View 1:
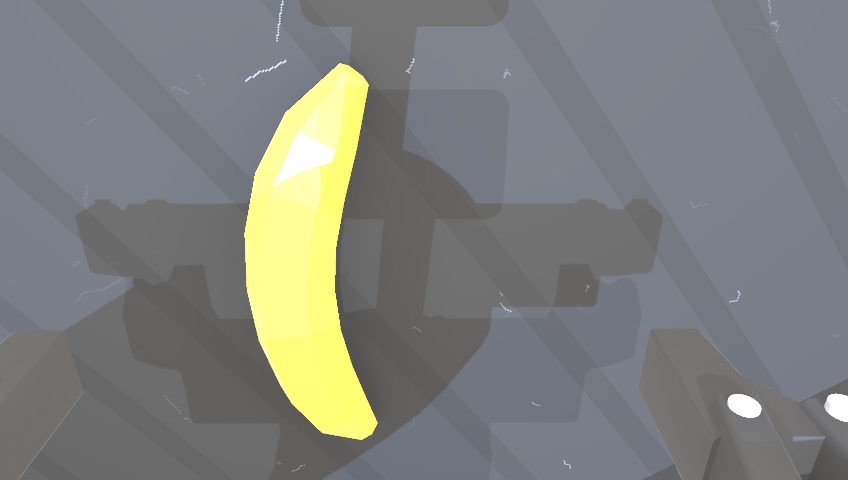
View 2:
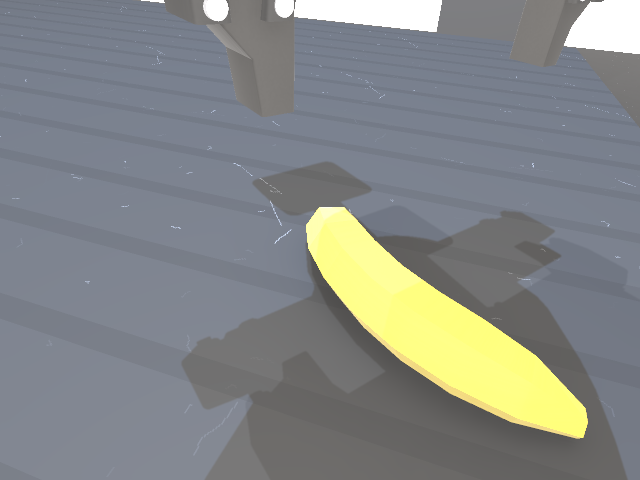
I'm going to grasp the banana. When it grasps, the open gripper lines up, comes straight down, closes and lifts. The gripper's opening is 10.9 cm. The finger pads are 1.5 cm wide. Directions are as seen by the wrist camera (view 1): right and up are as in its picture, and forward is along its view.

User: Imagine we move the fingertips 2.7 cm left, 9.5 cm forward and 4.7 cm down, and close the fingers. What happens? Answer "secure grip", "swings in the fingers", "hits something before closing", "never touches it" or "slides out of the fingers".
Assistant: slides out of the fingers

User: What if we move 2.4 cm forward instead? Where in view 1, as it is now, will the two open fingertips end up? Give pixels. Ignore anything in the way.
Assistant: [134, 341] and [606, 340]

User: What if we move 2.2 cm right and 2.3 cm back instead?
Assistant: [127, 393] and [839, 391]

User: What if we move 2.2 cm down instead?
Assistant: [74, 476] and [644, 473]

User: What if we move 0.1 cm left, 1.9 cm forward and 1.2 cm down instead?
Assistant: [120, 399] and [608, 398]
